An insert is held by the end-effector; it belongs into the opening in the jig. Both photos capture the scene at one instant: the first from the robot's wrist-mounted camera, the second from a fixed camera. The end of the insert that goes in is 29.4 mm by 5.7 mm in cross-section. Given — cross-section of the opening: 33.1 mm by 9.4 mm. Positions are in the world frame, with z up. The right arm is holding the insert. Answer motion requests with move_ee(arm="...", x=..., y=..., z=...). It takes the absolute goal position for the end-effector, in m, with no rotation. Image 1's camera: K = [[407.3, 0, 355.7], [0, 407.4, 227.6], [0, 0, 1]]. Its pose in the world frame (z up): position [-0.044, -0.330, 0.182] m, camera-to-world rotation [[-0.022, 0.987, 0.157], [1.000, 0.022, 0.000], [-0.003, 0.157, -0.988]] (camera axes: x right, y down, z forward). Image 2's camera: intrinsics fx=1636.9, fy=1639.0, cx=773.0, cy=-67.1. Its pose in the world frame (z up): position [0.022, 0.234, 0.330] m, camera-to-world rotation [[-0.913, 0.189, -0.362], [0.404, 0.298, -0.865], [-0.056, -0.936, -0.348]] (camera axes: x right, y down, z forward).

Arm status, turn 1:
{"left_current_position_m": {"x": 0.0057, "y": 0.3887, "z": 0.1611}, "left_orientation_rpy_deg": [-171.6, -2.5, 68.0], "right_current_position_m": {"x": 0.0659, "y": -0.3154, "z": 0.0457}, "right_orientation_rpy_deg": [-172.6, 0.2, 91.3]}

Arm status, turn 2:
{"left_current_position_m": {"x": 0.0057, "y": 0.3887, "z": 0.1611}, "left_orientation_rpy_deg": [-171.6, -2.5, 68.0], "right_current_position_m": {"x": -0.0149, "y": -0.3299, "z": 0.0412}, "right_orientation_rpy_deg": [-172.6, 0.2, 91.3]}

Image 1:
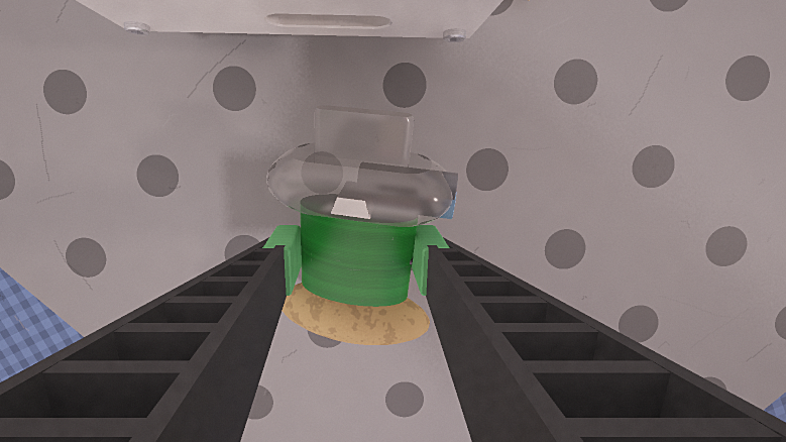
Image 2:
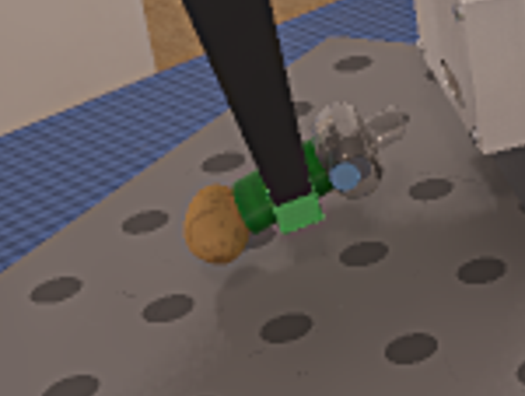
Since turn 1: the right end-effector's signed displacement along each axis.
{"x": -0.0808, "y": -0.0145, "z": -0.0045}

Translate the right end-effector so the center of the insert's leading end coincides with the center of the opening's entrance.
move_ee(arm="right", x=-0.0371, y=-0.3399, z=0.0462)

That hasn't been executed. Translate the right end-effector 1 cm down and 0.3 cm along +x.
move_ee(arm="right", x=-0.0119, y=-0.3299, z=0.0312)
